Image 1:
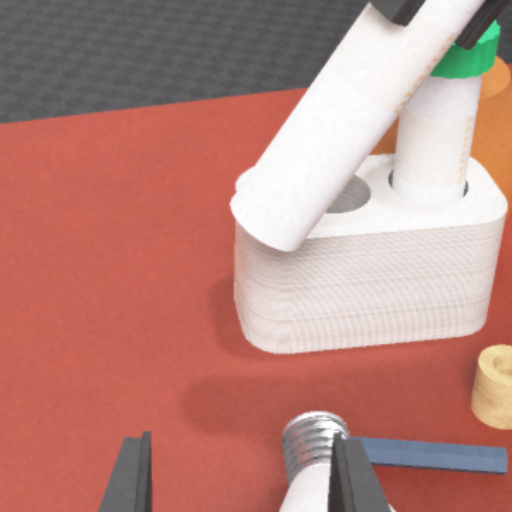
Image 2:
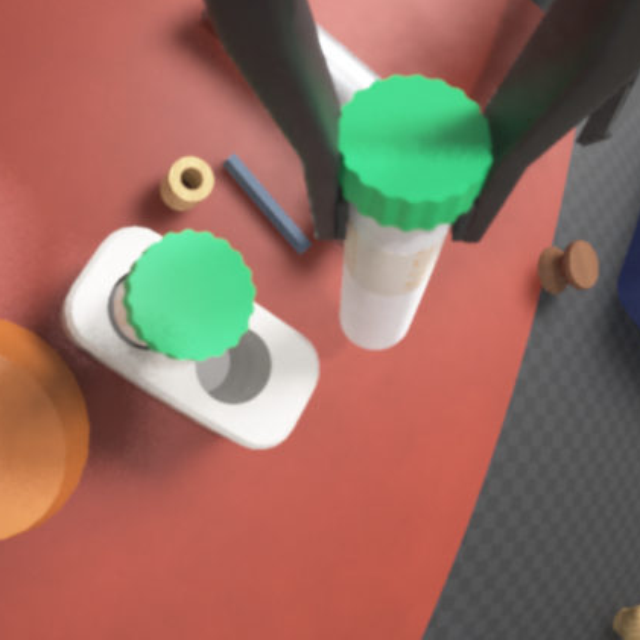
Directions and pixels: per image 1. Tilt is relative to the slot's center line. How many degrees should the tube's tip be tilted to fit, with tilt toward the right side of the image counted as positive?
30°
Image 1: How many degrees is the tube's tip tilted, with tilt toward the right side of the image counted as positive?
-30°
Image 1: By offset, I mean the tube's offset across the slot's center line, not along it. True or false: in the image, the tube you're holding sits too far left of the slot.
True
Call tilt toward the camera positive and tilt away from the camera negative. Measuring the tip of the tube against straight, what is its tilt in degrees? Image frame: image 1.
+8°
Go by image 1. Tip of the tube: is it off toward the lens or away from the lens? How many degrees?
Toward the lens, 8°
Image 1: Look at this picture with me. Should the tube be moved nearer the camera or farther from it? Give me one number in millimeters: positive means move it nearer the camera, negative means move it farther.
-38 mm
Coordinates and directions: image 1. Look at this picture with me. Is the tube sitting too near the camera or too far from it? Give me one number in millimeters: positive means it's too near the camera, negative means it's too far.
+38 mm
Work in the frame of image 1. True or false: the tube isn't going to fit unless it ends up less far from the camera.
False
